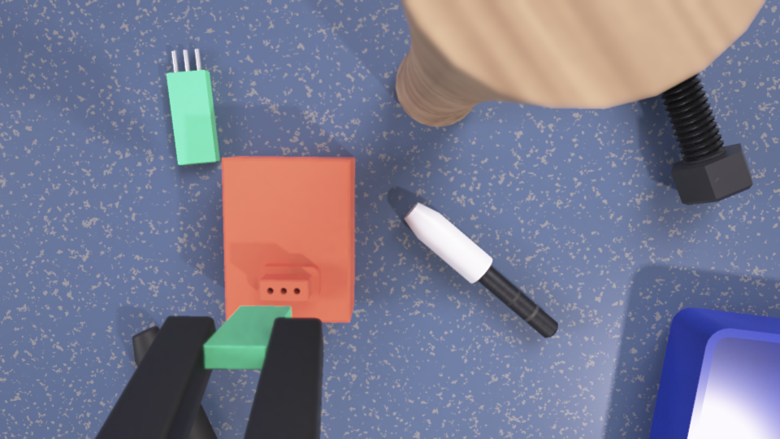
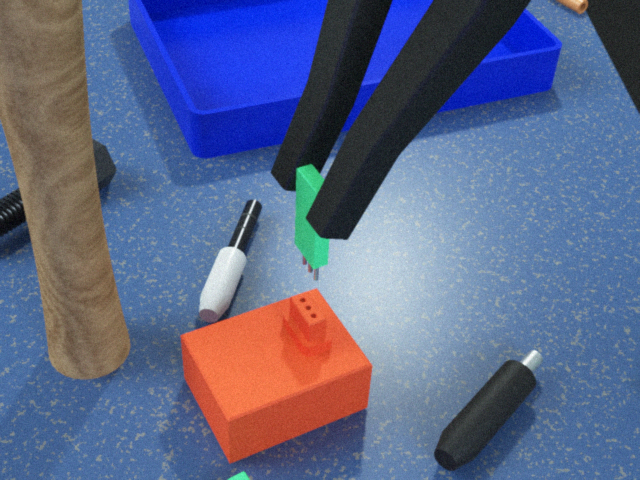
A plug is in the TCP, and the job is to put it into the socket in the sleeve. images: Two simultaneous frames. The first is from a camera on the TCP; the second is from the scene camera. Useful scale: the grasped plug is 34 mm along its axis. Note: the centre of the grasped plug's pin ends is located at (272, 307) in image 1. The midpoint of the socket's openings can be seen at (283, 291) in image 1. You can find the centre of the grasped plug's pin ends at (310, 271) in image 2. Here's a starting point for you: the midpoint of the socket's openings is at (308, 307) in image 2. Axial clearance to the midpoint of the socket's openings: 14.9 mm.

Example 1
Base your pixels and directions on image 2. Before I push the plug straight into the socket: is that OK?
Yes. It's lined up and straight, so slide it straight in.
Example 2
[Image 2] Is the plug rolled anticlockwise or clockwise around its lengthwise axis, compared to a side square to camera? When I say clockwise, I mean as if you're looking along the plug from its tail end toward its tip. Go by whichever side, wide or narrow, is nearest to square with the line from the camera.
anticlockwise
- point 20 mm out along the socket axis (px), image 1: (267, 313)
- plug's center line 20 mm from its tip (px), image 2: (312, 218)
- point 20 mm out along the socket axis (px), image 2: (310, 258)
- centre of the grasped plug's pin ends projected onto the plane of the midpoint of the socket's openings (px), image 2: (308, 307)
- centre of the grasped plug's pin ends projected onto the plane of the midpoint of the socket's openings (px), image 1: (283, 291)
